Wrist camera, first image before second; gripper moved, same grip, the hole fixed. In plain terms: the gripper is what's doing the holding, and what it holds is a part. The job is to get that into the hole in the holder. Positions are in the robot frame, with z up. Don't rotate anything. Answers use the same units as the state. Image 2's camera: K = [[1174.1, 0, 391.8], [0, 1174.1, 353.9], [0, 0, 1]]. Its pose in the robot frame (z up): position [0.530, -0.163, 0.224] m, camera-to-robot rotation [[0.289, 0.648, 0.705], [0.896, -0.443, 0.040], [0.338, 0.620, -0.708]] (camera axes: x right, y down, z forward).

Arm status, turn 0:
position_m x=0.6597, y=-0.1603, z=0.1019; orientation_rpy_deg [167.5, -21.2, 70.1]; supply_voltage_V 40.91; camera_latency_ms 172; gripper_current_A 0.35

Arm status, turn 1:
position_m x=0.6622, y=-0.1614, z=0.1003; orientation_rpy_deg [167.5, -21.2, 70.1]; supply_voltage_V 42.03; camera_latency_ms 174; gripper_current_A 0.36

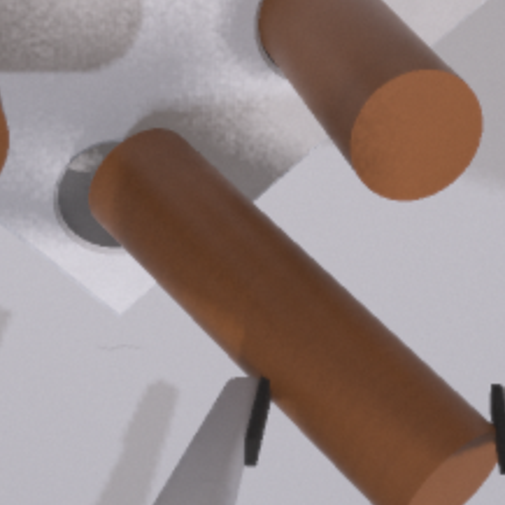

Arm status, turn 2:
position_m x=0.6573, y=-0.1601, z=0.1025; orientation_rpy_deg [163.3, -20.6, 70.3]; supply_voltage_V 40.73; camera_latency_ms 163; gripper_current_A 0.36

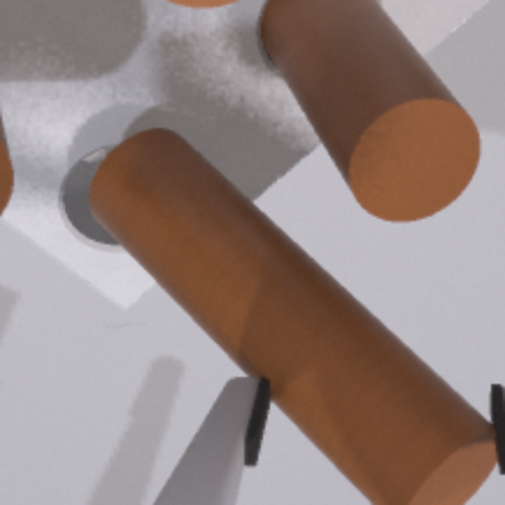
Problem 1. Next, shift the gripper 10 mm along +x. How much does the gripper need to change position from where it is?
x=0.0100, y=0.0000, z=0.0000
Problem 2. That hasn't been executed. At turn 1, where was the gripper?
x=0.6622, y=-0.1614, z=0.1003
